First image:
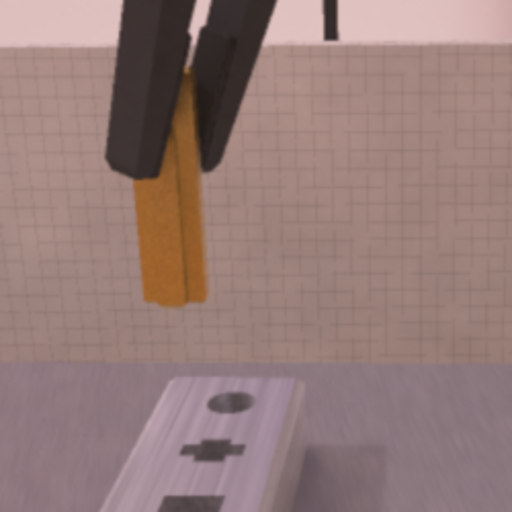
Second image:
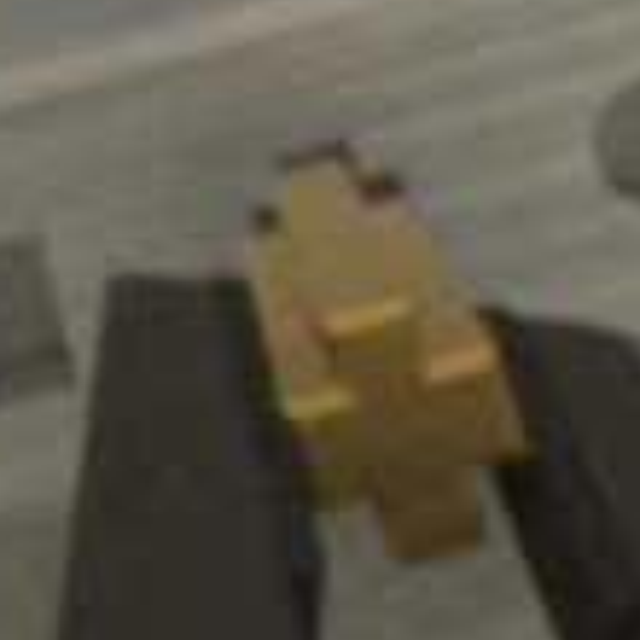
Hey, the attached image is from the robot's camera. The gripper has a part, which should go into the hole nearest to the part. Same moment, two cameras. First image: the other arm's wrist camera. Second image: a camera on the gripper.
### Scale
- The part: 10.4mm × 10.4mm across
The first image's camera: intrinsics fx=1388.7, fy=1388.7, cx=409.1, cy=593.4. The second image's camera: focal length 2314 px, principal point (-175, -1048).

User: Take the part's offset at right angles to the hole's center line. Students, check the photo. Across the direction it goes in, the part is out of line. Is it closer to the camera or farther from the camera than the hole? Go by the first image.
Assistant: Closer
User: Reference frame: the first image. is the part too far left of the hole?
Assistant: yes
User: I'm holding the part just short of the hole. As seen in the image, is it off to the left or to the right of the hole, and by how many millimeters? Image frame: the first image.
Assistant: To the left, 4.2 mm
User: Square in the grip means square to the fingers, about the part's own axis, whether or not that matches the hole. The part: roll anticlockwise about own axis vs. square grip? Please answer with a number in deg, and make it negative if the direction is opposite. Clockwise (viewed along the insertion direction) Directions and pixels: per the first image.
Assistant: 21.1
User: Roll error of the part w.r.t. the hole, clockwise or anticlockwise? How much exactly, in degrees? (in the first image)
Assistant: 0.8 degrees anticlockwise
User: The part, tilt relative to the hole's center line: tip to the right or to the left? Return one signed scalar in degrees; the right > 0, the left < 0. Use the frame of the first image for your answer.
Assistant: 0.0
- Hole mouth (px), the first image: (212, 450)
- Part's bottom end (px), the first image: (177, 300)
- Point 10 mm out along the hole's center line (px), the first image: (208, 396)
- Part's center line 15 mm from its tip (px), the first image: (170, 209)
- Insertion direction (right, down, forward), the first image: [0.00, 0.89, 0.45]
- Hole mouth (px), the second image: (336, 231)
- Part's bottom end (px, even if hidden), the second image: (331, 260)
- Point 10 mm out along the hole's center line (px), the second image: (349, 261)
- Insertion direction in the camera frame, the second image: [0.12, 0.31, 0.94]
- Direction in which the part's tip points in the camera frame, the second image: [0.12, 0.31, 0.94]
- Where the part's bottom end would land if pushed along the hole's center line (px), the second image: (297, 177)
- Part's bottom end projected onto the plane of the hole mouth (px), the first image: (189, 453)
